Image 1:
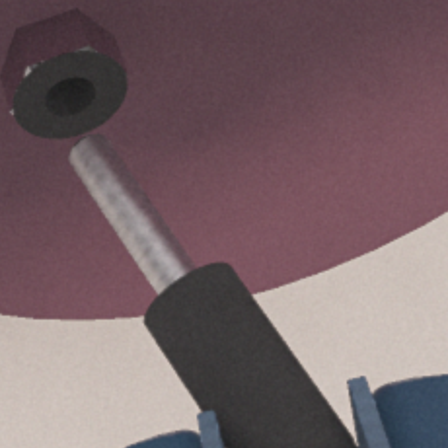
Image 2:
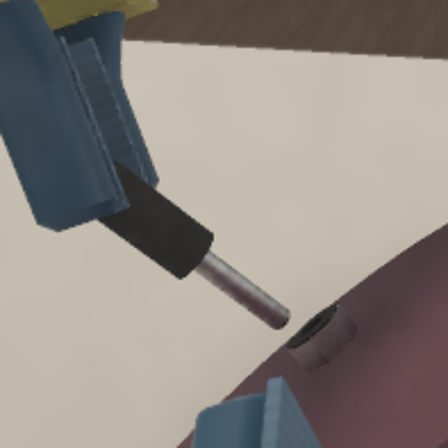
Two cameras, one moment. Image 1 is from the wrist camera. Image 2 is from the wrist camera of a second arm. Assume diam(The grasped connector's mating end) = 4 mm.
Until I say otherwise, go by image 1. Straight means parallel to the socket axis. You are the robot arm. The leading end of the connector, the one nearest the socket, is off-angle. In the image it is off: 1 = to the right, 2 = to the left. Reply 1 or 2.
2

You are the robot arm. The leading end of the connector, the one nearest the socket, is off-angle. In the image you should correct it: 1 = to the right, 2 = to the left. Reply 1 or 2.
1

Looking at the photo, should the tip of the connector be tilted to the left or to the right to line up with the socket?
To the right.

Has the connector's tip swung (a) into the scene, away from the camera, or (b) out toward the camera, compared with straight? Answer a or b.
b

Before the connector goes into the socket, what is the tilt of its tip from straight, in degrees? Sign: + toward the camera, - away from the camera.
+7°

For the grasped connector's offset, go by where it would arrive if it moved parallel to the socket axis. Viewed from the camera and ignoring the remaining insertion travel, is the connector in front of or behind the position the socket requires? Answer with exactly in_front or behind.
behind

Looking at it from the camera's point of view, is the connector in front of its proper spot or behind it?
behind

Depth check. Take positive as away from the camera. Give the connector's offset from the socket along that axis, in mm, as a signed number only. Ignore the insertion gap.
+3
